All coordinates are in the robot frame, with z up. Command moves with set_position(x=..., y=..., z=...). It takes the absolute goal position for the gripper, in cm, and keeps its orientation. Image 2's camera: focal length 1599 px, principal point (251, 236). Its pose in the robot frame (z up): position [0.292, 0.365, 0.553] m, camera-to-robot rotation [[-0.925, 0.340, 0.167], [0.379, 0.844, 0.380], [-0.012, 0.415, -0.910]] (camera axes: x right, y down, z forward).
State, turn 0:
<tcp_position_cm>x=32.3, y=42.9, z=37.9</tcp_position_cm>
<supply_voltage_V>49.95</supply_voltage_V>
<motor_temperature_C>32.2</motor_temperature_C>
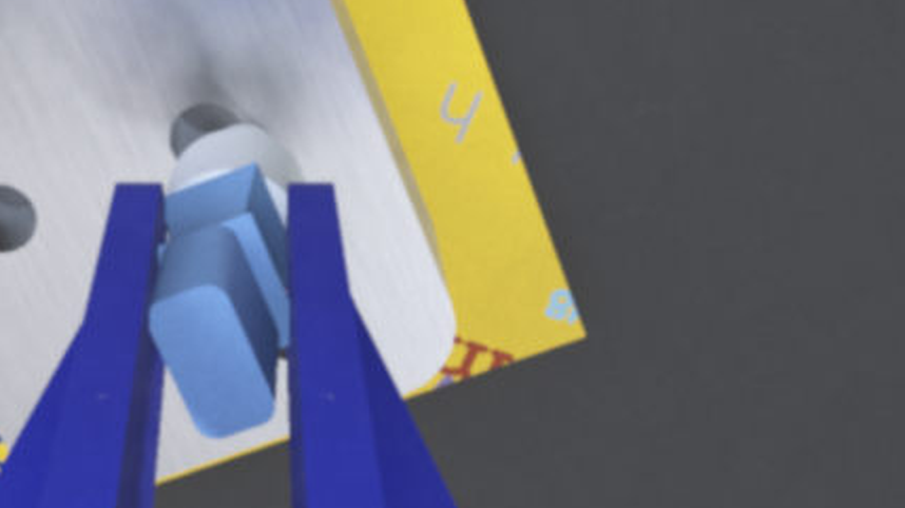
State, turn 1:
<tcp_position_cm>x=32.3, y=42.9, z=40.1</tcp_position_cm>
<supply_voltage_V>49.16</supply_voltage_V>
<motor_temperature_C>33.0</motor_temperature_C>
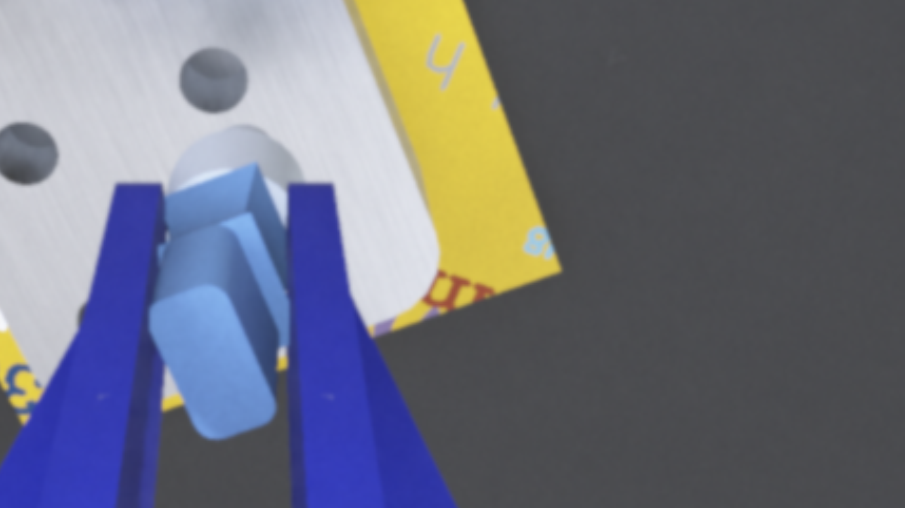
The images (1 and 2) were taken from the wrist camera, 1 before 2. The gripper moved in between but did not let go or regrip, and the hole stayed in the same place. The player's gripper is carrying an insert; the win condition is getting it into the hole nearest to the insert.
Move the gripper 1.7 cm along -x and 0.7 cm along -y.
set_position(x=30.6, y=42.2, z=40.1)
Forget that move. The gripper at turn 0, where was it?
x=32.3, y=42.9, z=37.9
